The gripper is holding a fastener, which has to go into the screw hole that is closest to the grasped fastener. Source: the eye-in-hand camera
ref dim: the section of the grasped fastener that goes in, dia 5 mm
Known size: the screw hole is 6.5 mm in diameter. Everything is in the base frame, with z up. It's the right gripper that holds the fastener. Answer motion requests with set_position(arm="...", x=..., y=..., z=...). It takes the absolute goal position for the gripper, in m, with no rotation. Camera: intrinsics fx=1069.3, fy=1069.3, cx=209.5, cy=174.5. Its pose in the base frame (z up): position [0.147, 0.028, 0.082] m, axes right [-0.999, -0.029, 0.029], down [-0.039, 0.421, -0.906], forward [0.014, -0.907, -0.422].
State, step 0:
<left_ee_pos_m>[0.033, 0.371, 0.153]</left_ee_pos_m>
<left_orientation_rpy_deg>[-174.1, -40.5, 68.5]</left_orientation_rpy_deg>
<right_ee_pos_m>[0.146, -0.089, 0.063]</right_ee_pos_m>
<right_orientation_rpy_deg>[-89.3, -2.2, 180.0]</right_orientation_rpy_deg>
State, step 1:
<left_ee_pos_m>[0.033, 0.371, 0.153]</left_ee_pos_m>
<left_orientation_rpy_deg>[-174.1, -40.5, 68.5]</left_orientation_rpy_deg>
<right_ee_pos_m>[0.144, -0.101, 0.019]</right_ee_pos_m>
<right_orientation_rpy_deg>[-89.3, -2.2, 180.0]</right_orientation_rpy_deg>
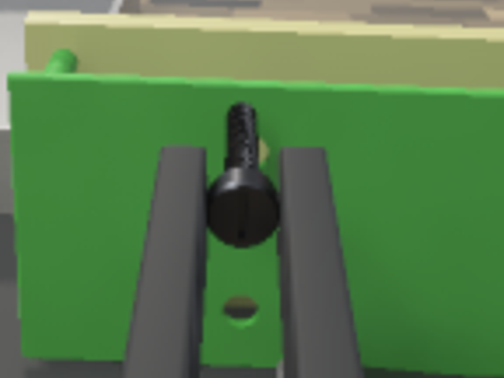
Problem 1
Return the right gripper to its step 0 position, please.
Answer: set_position(arm="right", x=0.146, y=-0.089, z=0.063)

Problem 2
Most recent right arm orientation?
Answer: [-89.3, -2.2, 180.0]

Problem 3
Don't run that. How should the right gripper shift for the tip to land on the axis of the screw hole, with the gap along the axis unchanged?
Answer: set_position(arm="right", x=0.143, y=-0.101, z=0.012)
